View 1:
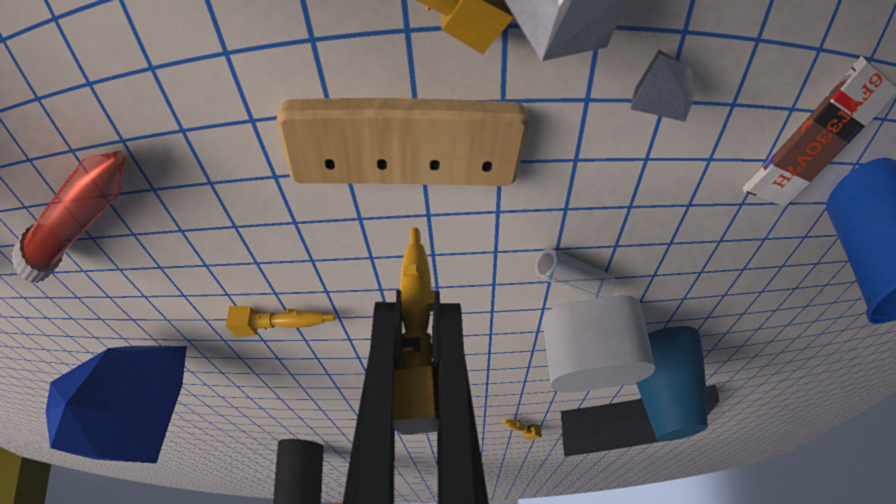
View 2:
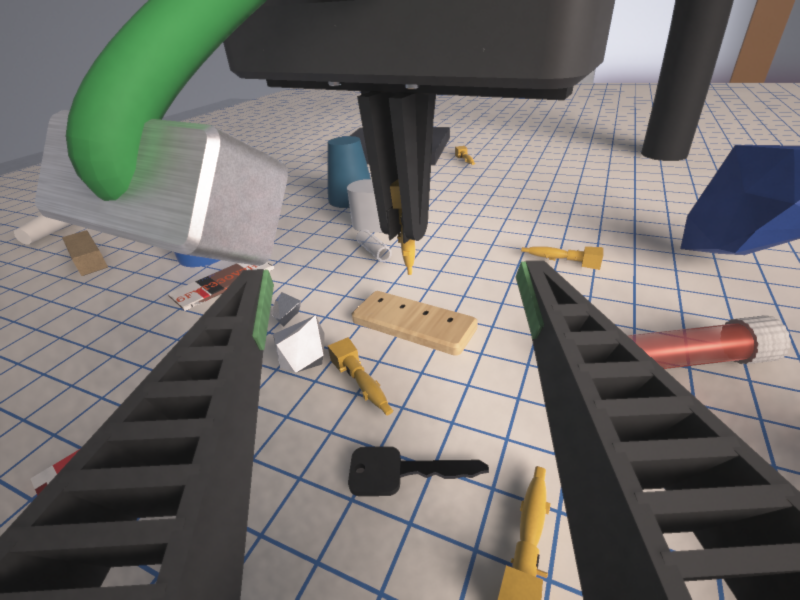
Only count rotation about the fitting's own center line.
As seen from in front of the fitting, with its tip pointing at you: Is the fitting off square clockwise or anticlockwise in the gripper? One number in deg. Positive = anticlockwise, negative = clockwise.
-17

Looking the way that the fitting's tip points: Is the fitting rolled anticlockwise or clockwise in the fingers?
anticlockwise

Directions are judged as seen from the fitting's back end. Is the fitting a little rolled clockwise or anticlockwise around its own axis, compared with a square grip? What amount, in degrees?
anticlockwise, 17°
